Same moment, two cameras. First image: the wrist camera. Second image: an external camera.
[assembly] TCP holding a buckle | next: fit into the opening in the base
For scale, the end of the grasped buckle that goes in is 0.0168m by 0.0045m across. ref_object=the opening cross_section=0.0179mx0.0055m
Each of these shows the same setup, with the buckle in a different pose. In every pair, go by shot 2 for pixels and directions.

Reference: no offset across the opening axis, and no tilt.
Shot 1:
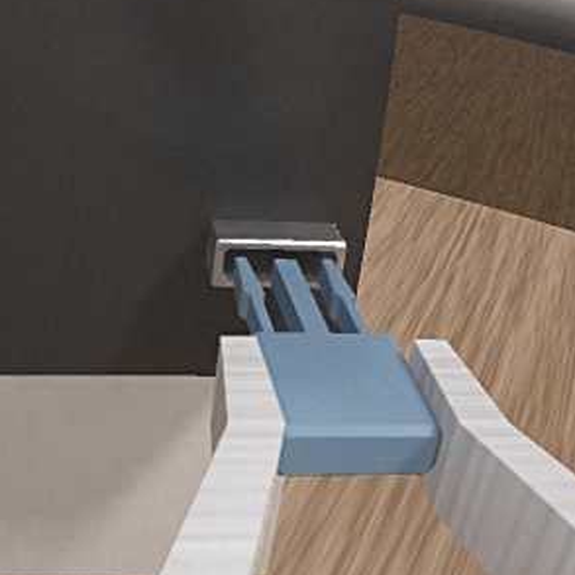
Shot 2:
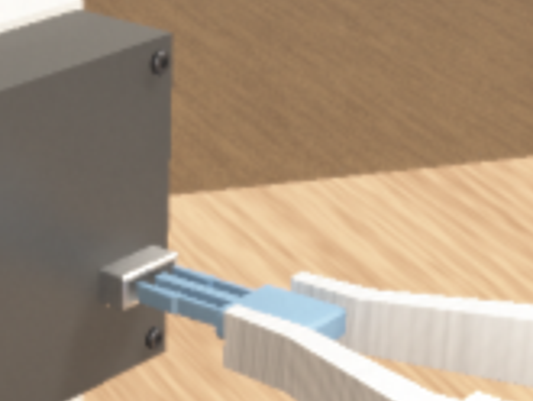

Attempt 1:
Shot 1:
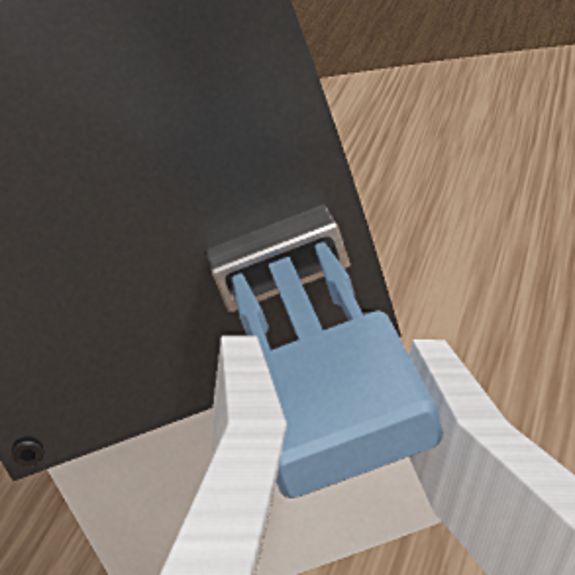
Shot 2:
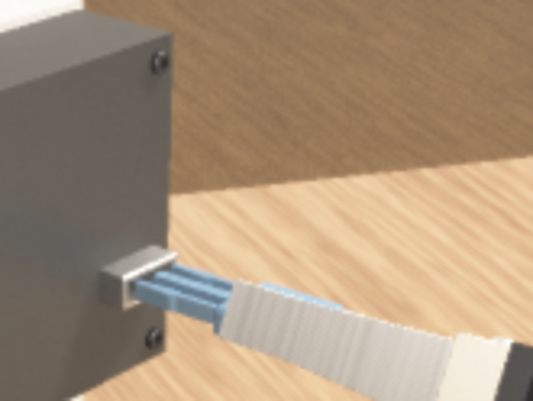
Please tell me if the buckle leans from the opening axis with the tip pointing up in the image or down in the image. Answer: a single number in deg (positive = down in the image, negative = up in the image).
0

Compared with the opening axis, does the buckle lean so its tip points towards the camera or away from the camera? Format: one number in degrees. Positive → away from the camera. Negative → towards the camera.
0

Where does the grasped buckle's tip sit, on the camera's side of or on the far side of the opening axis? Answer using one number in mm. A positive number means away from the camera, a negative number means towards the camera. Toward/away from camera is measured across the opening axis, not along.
-0.3

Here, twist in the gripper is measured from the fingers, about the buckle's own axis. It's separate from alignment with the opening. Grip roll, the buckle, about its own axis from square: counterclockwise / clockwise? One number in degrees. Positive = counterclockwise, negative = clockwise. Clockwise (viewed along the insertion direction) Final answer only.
25

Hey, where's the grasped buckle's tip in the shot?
(155, 281)

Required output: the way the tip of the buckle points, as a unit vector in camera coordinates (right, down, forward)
[-0.82, -0.31, 0.48]

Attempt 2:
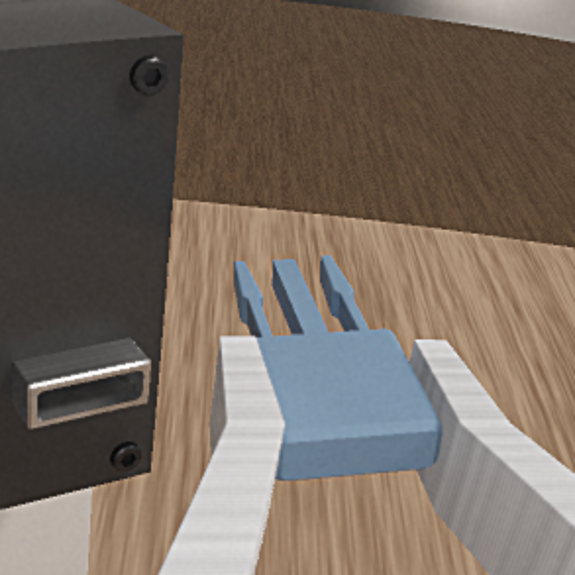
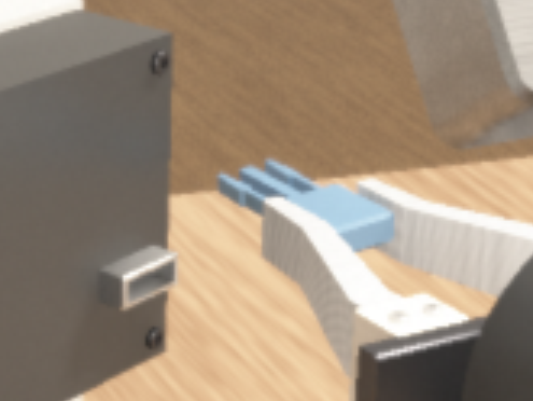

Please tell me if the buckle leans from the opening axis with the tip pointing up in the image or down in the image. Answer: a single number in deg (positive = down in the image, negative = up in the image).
-9

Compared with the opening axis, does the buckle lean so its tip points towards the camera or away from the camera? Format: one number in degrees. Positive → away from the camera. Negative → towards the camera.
19

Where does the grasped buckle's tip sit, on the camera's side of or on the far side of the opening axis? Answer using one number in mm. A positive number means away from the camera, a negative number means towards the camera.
18.2

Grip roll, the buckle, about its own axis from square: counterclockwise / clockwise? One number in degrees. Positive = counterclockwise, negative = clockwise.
5

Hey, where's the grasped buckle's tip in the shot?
(244, 176)

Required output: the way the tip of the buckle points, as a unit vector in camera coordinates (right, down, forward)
[-0.56, -0.43, 0.71]

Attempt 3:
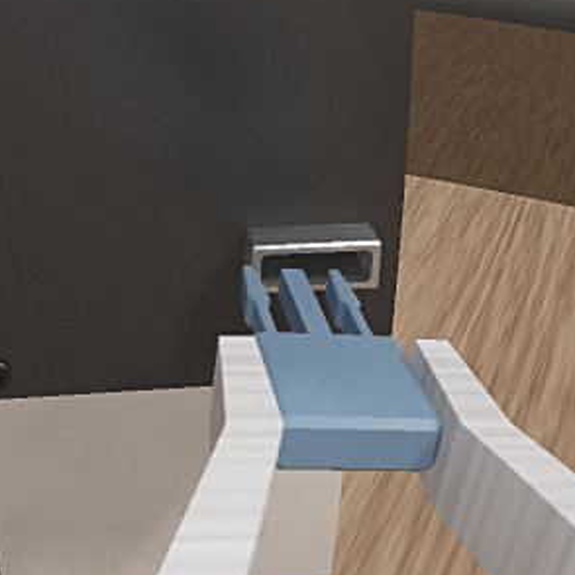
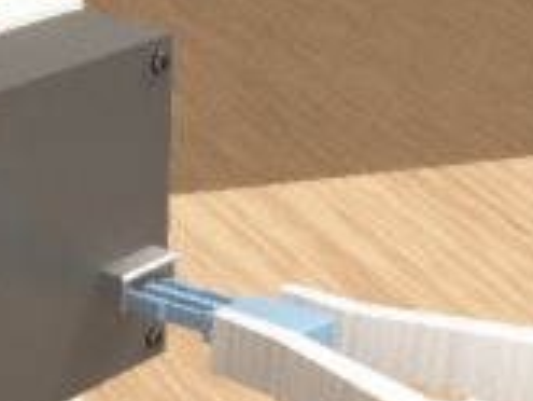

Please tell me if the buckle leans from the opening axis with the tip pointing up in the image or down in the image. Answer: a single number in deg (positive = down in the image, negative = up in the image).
1

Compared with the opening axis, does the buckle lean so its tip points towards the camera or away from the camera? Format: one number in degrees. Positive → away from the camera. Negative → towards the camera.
2

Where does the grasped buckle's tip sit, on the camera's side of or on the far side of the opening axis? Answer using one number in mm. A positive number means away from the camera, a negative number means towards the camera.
-3.9

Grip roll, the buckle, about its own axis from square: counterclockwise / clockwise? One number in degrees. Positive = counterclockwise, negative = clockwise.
0

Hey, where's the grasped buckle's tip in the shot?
(145, 293)

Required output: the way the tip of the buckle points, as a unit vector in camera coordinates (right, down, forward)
[-0.81, -0.29, 0.51]
